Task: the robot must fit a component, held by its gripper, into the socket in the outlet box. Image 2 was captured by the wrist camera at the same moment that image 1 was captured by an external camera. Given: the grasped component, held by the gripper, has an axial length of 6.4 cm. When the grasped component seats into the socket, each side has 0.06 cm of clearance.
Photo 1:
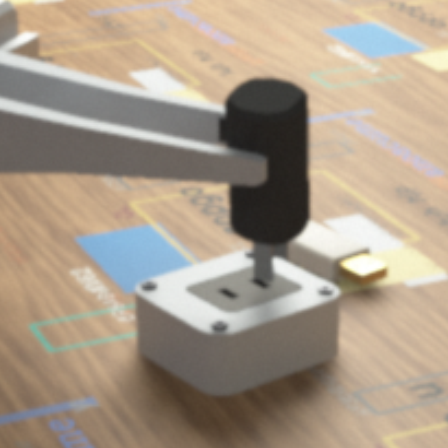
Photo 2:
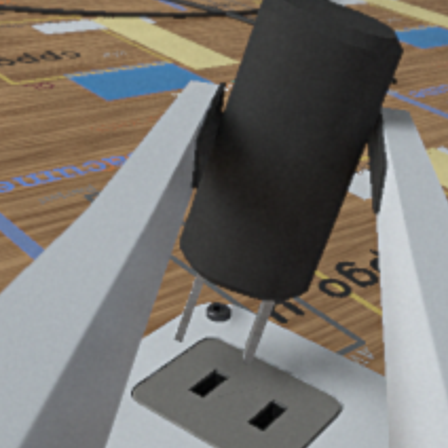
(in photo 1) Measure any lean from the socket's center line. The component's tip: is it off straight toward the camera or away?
Away, by 12°.

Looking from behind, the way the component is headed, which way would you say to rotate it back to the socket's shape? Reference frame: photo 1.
Clockwise.

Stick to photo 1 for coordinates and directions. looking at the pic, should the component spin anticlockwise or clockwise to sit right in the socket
clockwise

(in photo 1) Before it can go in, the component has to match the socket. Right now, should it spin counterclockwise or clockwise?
clockwise

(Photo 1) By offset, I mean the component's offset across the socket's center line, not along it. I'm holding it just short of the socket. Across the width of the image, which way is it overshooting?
To the right.

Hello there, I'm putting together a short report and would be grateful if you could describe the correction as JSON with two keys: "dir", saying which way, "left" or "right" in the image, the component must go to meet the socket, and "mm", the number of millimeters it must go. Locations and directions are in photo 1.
{"dir": "left", "mm": 8.6}

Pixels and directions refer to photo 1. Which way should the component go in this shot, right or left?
It should go left.

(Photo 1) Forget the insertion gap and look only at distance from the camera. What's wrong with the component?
Too far from the camera.

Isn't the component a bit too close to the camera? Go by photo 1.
No
